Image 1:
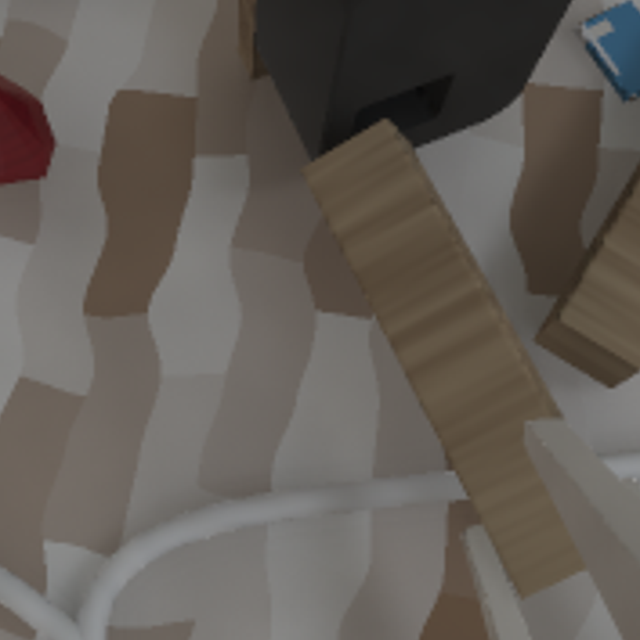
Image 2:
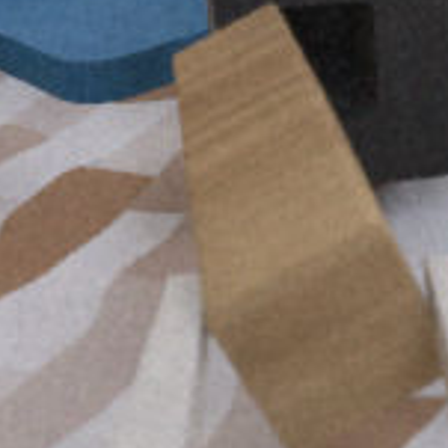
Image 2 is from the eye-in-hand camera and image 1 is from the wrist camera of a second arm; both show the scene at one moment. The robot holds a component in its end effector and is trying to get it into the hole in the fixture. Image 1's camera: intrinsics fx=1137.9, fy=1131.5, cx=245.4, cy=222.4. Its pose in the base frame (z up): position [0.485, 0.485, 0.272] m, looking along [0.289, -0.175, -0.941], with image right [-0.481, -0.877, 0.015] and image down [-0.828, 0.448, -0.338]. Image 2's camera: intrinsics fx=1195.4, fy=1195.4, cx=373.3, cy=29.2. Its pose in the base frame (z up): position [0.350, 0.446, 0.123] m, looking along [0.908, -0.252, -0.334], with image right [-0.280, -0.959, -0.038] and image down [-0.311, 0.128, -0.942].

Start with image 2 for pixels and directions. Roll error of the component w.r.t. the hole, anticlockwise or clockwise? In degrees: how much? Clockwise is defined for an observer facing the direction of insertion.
Anticlockwise, 23.4°

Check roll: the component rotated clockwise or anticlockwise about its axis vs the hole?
Anticlockwise

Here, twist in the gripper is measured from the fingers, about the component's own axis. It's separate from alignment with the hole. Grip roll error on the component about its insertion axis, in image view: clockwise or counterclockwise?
counterclockwise

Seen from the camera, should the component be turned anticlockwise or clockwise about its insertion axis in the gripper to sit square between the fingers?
Clockwise

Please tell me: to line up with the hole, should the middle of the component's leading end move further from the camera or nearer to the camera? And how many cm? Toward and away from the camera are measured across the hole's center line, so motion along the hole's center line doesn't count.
Further, 0.4 cm

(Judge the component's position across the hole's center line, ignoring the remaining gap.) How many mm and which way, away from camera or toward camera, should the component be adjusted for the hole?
4 mm away from the camera.

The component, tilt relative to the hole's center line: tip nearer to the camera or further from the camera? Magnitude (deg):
Further, 2.9°
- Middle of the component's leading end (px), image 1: (356, 157)
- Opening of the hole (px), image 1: (399, 114)
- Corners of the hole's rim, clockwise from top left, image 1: (357, 109), (456, 71), (437, 118), (346, 153)
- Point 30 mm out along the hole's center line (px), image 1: (458, 229)
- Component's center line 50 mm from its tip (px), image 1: (463, 355)
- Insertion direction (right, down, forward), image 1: [-0.39, -0.87, 0.31]
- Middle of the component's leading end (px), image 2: (249, 77)
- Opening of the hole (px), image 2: (316, 63)
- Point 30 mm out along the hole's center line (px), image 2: (340, 124)
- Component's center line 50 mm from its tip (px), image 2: (282, 180)
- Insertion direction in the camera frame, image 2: [-0.18, -0.32, 0.93]
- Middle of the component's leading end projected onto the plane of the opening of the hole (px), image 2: (246, 66)
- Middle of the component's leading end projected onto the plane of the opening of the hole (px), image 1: (345, 133)

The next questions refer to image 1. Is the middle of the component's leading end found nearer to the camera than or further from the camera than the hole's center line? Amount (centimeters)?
Nearer, 0.5 cm
